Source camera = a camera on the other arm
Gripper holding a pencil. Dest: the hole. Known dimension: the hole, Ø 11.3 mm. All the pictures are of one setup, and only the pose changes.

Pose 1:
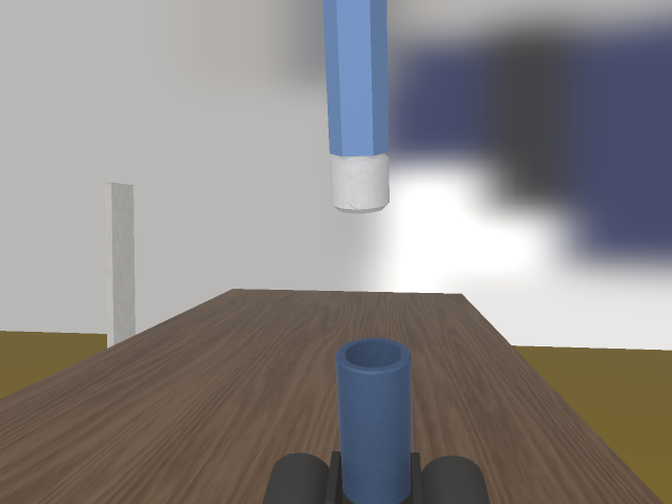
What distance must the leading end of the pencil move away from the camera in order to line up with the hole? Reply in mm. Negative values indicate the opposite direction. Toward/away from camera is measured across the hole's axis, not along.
2.9

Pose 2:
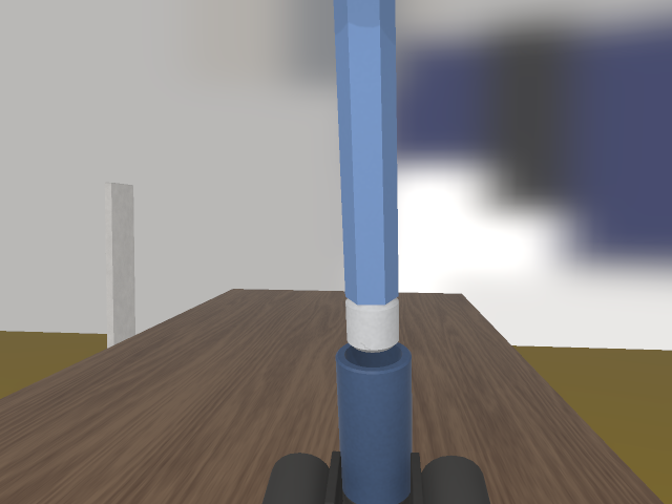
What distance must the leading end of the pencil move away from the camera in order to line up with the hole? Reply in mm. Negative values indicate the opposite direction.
0.0

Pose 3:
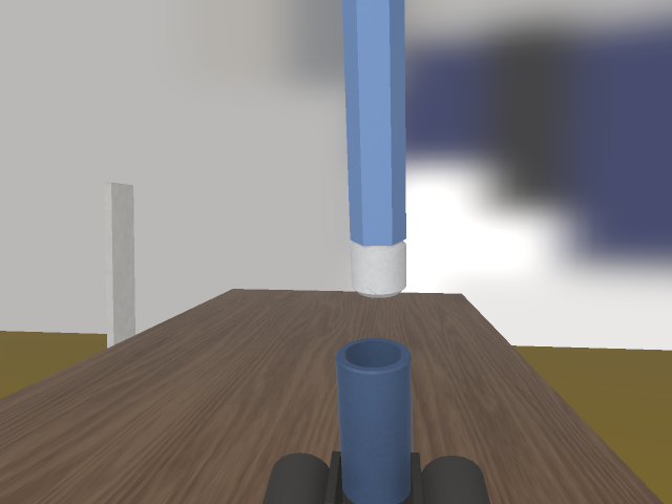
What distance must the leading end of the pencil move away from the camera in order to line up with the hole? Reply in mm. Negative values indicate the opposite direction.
1.8

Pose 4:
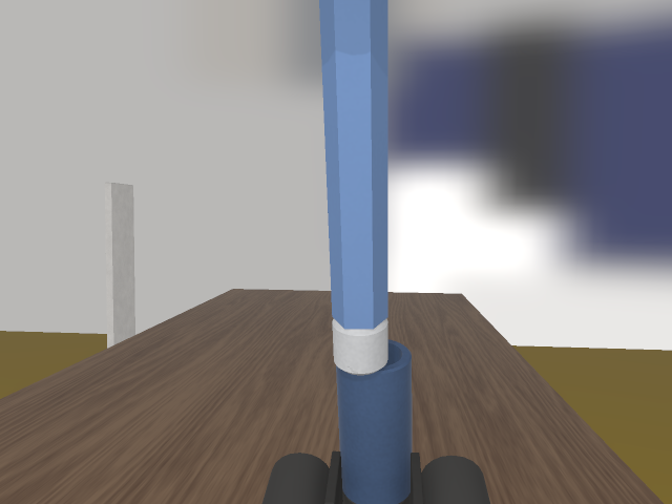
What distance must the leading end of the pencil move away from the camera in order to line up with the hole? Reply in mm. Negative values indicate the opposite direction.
4.7

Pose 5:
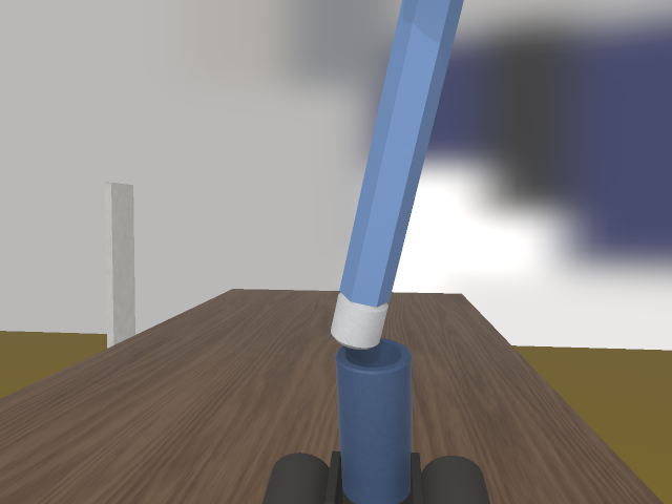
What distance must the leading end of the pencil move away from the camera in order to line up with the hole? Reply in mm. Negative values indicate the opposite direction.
-4.1

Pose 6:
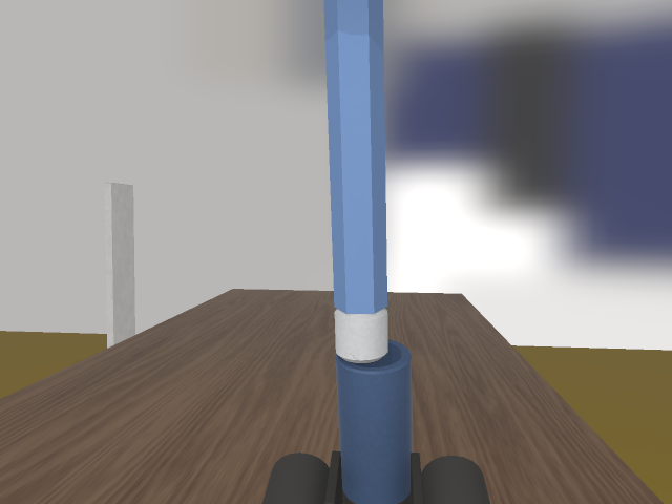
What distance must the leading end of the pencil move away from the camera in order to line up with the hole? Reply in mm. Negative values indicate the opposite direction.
1.4

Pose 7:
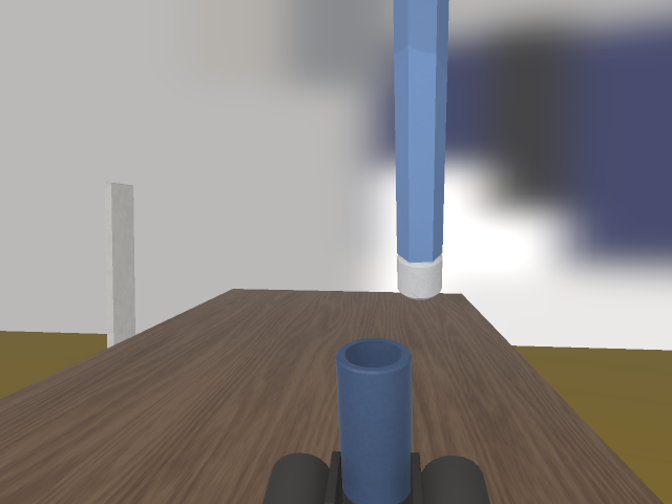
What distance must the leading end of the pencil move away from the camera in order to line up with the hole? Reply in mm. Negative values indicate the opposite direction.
-22.8

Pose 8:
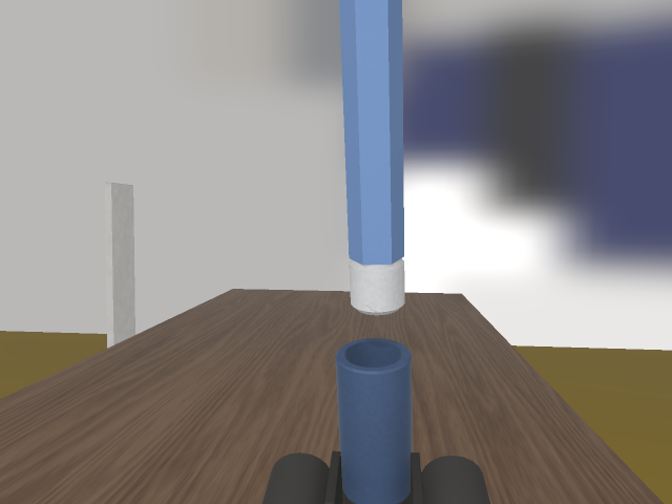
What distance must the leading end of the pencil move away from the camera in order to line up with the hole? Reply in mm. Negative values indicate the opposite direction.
1.5
